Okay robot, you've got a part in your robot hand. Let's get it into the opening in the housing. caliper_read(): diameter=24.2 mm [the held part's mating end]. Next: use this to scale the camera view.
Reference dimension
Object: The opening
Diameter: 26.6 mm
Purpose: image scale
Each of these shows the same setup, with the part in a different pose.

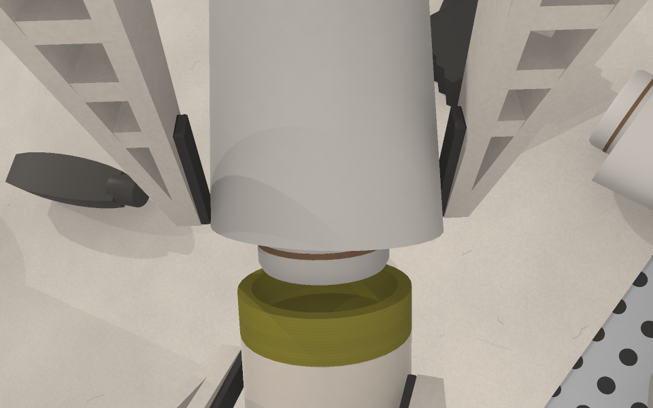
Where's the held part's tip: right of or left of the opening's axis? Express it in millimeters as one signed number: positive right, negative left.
+0.1
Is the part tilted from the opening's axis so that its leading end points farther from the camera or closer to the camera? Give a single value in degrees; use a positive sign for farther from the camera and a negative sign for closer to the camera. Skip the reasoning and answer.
+2
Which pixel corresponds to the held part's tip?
(324, 261)
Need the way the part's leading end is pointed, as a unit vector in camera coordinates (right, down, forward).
[0.03, 0.97, 0.24]

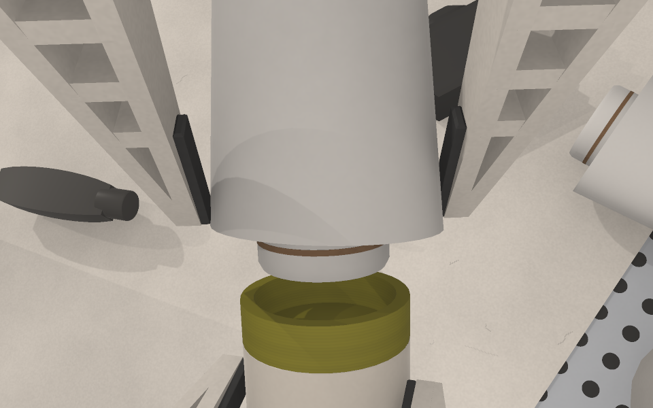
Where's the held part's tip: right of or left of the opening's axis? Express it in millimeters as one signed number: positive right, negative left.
0.0
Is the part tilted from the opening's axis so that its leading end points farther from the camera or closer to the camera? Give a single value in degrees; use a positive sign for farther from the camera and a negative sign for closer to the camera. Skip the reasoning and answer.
0
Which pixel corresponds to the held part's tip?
(324, 261)
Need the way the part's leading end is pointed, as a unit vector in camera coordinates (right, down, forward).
[0.03, 0.98, 0.19]

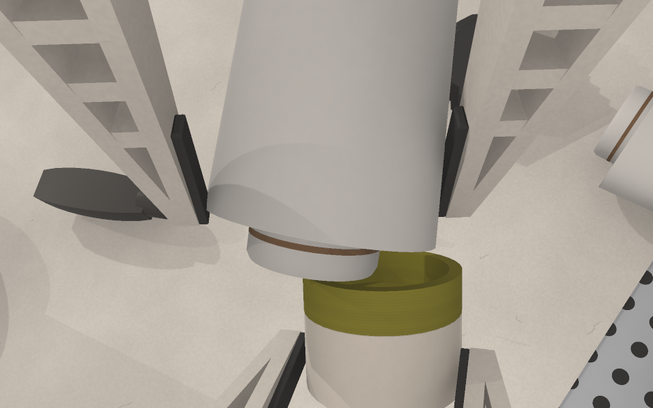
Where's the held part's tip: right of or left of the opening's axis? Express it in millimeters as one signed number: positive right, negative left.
-13.4
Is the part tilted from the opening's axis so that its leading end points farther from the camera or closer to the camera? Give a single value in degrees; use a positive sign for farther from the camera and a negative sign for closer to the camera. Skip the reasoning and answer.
-1
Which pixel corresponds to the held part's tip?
(311, 261)
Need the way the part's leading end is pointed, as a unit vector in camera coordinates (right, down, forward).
[-0.14, 0.98, 0.15]

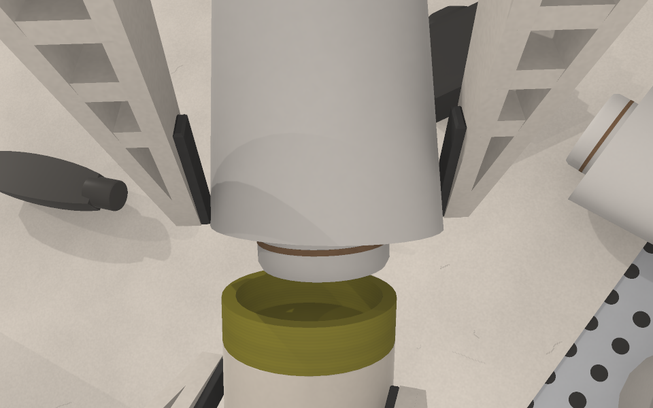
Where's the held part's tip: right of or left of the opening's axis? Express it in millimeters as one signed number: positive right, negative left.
+2.6
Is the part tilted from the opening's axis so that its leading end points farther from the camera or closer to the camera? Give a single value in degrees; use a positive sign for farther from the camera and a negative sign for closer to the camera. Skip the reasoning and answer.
0
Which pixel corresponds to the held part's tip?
(324, 261)
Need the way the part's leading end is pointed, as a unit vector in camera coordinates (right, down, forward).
[0.03, 0.98, 0.19]

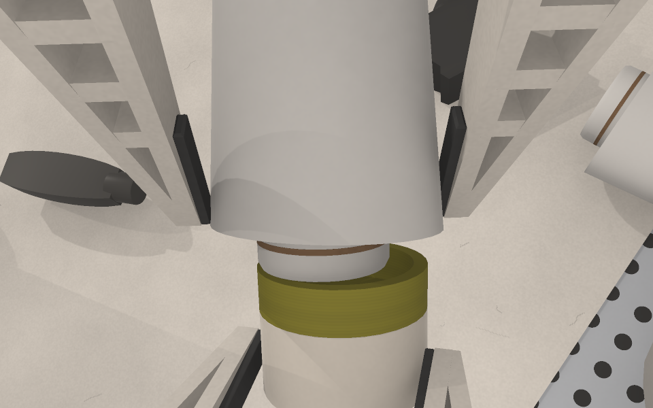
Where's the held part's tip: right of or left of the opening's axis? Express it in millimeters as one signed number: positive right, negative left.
-3.4
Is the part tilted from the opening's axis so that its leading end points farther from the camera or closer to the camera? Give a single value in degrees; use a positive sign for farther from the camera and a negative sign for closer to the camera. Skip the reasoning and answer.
0
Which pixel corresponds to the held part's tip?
(323, 261)
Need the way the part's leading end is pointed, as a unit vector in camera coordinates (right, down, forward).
[0.03, 0.98, 0.19]

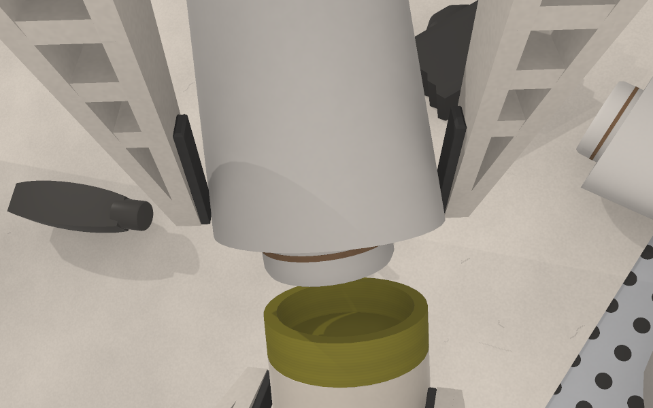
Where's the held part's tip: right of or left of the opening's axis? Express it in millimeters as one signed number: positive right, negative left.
-2.3
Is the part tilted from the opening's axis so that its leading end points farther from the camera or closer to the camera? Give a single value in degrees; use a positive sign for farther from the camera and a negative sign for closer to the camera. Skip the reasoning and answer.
+2
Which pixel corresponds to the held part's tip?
(329, 261)
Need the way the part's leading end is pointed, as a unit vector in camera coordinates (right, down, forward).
[0.13, 0.96, 0.25]

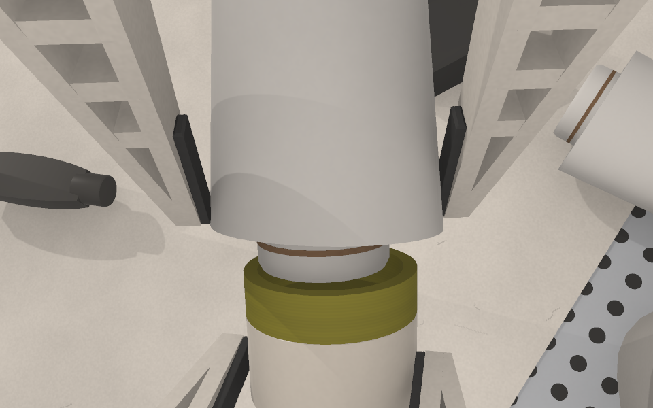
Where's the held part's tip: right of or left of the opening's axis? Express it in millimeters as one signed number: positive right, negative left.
-1.1
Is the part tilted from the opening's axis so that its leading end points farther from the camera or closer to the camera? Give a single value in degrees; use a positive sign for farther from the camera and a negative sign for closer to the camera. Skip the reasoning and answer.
0
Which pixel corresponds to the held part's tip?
(323, 261)
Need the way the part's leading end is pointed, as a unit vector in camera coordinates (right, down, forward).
[0.03, 0.98, 0.20]

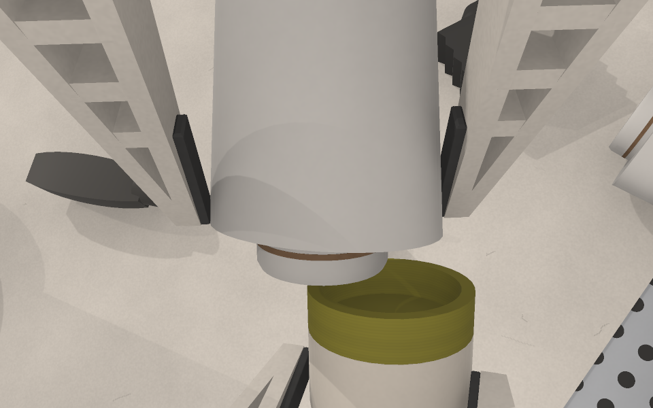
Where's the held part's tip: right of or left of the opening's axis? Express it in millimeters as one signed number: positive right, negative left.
-12.7
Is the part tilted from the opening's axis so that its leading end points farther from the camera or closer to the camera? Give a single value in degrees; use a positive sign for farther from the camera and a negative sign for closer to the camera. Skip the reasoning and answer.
+2
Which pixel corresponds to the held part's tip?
(322, 261)
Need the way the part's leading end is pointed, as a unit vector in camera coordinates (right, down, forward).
[0.00, 0.97, 0.25]
